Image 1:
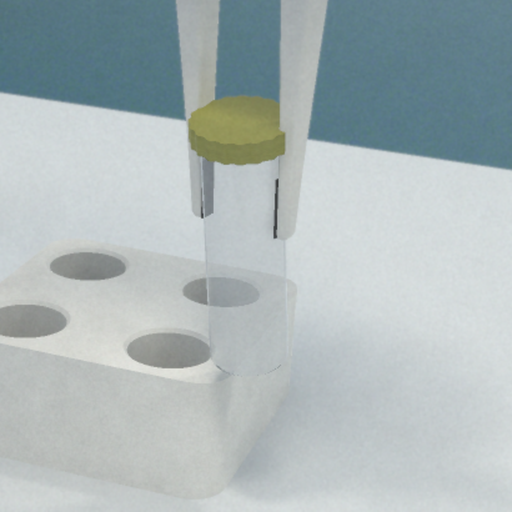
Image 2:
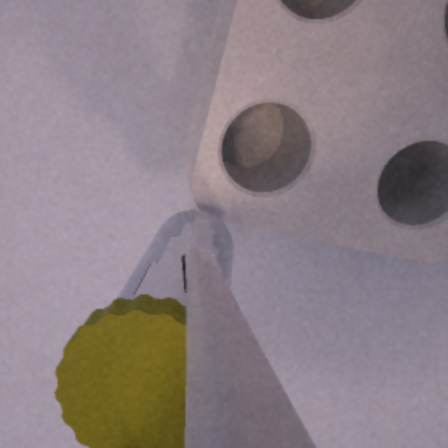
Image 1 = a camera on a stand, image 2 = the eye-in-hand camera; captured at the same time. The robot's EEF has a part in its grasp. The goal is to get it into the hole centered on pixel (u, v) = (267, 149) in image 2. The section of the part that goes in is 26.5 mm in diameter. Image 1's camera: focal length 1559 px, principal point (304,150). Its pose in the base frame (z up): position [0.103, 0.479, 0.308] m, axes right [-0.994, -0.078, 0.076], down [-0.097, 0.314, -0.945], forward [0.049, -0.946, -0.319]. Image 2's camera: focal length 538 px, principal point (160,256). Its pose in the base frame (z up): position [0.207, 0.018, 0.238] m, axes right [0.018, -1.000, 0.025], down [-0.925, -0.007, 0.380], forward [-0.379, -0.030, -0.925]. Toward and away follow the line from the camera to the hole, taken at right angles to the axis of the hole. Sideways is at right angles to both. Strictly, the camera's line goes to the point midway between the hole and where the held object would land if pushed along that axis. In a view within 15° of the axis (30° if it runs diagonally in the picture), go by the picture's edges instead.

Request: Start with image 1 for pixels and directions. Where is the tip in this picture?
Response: (249,355)
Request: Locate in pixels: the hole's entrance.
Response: (169,347)
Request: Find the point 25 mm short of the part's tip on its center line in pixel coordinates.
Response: (247,293)
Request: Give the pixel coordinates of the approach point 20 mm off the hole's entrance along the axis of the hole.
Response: (172,296)
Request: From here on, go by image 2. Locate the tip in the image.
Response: (194,248)
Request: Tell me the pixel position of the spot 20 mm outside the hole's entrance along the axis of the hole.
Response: (281,162)
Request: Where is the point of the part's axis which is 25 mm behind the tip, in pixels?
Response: (185,273)
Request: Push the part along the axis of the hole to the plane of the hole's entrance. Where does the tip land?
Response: (191,235)
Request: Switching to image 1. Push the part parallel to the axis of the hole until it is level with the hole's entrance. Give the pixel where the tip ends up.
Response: (246,387)
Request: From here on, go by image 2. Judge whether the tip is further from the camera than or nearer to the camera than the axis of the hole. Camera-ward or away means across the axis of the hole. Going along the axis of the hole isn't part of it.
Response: Further
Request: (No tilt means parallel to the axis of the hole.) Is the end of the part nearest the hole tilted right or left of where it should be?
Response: right
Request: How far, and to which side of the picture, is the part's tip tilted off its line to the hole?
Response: 7° to the right
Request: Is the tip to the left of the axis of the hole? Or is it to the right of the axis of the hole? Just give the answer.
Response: Left
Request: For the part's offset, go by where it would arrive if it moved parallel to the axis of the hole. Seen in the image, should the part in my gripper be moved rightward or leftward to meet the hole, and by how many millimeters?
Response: Rightward, 36.3 mm
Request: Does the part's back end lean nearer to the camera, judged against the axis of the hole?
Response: Yes
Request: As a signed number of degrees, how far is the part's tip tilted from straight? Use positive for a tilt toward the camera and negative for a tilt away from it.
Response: -9°
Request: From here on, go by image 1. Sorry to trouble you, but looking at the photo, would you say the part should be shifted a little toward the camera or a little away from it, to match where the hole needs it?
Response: away
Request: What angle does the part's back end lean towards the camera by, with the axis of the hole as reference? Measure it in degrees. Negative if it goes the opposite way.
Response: 10
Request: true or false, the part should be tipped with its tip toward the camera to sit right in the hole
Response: true
